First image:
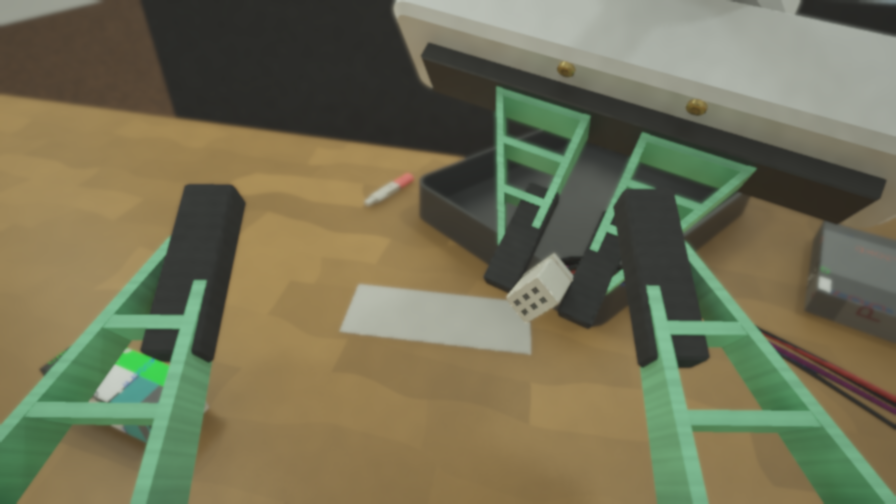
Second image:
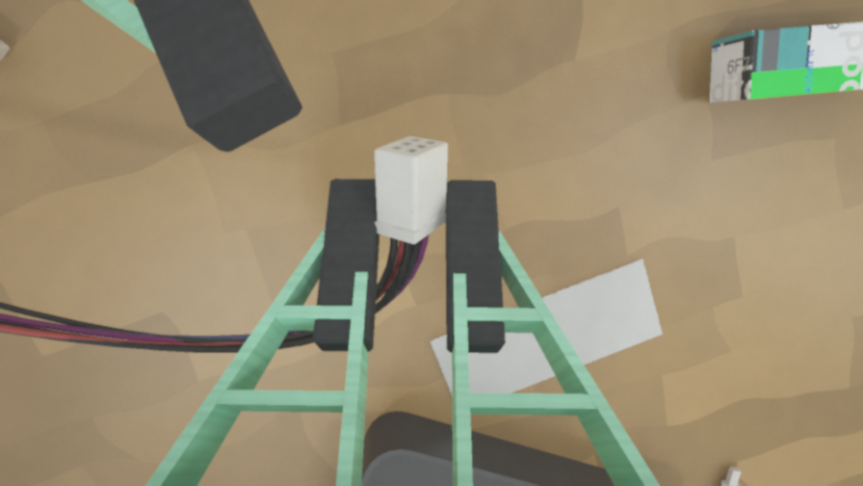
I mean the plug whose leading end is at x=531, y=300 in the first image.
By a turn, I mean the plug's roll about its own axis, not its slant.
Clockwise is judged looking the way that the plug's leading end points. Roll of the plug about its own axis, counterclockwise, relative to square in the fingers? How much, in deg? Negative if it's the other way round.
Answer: 31

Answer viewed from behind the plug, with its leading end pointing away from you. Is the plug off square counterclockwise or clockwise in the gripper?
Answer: counterclockwise

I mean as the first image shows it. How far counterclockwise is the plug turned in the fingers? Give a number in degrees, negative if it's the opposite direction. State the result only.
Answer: -31

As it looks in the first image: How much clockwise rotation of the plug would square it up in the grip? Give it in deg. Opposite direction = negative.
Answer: -31
